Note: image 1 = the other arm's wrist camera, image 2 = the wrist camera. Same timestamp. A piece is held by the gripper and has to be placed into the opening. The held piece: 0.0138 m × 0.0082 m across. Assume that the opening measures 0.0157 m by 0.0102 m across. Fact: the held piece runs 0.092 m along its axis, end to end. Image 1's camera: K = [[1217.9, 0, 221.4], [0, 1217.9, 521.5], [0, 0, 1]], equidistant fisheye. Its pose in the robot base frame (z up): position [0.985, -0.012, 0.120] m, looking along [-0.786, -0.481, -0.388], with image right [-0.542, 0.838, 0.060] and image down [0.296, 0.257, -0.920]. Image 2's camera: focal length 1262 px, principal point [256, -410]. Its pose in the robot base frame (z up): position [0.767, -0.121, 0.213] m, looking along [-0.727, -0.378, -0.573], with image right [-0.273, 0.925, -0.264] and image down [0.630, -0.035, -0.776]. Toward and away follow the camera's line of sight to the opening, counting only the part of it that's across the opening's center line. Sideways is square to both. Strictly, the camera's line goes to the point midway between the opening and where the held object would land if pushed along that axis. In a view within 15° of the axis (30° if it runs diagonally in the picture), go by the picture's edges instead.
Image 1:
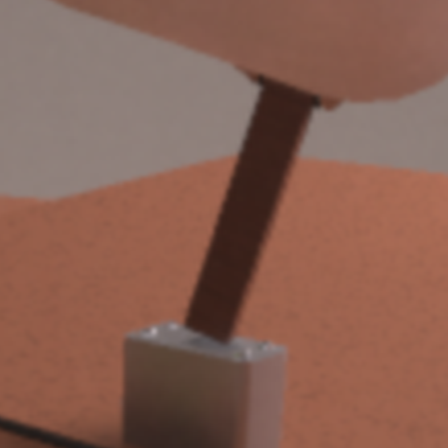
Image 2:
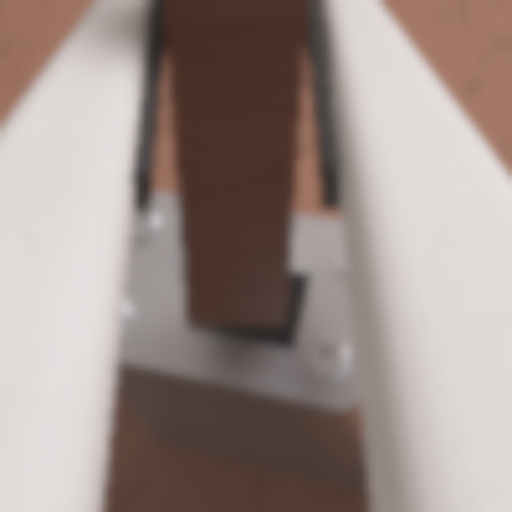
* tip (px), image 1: [208, 331]
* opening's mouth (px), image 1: [212, 344]
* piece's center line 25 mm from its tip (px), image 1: [235, 252]
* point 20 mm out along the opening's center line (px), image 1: [216, 275]
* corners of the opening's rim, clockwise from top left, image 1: [179, 342], [199, 336], [245, 345], [226, 352]
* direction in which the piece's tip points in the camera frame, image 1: [-0.30, 0.81, 0.51]
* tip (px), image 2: [236, 293]
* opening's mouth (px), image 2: [251, 301]
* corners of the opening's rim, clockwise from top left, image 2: [211, 255], [312, 273], [294, 350], [189, 328]
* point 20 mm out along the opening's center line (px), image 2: [210, 232]
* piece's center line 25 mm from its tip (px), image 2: [236, 217]
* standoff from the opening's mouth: 3.5 mm
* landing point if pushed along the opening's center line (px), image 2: [243, 305]
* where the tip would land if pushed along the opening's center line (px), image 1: [208, 343]

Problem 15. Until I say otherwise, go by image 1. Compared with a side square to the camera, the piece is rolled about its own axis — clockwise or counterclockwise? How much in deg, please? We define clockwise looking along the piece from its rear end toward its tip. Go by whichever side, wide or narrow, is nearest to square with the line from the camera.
Unclear from this view: probably between 34° clockwise and 6° counterclockwise. A closer look or another angle would help.

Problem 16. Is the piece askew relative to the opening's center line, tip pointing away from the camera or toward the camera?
away

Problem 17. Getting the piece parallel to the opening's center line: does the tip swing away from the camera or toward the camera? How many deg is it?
toward, 9°

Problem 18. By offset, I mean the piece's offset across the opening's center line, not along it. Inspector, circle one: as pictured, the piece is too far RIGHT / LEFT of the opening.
Left

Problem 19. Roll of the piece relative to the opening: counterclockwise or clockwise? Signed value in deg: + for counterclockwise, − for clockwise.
17
